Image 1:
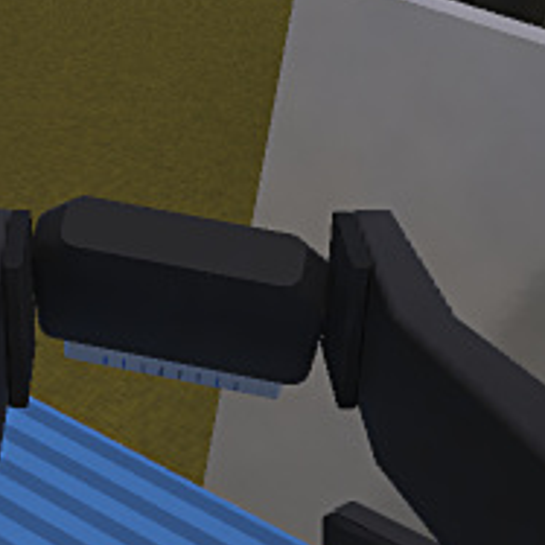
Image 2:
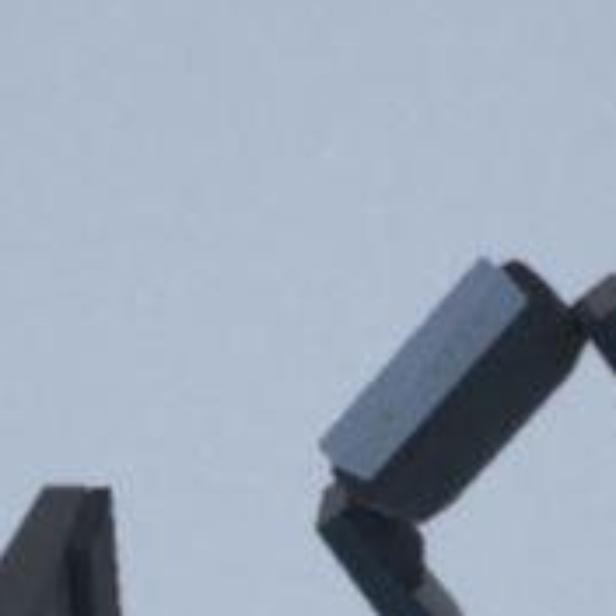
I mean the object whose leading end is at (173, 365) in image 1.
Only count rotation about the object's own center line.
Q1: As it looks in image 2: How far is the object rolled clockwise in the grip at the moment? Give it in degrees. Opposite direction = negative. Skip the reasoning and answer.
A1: -12
